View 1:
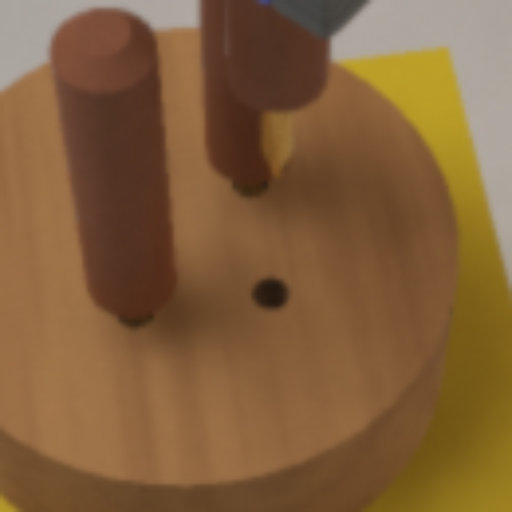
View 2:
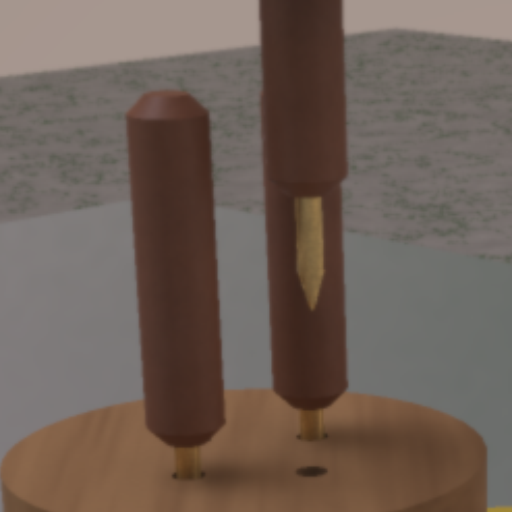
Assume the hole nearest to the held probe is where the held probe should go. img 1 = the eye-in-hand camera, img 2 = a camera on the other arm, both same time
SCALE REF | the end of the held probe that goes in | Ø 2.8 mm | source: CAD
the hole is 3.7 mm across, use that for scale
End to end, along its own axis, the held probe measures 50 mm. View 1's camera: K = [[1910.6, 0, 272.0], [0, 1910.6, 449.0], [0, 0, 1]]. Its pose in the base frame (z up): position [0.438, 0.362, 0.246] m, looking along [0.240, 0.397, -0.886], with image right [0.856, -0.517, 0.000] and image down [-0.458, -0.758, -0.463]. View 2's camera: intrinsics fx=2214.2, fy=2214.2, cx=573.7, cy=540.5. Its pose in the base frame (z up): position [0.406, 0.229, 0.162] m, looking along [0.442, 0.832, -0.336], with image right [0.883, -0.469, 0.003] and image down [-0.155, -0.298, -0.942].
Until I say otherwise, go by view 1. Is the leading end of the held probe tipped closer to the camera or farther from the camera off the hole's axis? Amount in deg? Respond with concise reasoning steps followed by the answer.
If it were straight, the held probe would be seen about 36° from end-on
It's seen about 36° from end-on
Its upper end leans 36 - 36 = 0°
Final answer: 0°

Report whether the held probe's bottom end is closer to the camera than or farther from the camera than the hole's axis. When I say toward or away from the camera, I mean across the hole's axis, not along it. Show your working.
View 1: leading end at (277, 175), hole at (270, 293)
View 2: leading end at (312, 309), hole at (311, 471)
Let g be the gap along the axis, d the offset away from view 1's camera, and s the offset to the right in view 1
s ≈ 0.6 mm
In view 1 it looks 10.6 mm out along the axis: 0.53 g + 0.85 d = 10.6
In view 2 it looks 17.4 mm out along the axis: 0.95 g + 0.3 d - 0.05 s = 17.4
Solving: g = 17.9 mm, d = 1.3 mm
Final answer: farther

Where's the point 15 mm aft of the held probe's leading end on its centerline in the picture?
(277, 68)

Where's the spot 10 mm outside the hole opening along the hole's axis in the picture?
(270, 236)

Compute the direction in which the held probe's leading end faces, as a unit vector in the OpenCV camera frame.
[0.00, 0.46, 0.89]

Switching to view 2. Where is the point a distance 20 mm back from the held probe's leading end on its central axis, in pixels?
(305, 123)

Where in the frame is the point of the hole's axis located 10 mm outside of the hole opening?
(307, 383)

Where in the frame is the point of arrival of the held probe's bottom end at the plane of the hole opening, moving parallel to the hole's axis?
(318, 468)

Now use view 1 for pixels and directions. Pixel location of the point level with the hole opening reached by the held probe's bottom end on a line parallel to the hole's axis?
(276, 283)
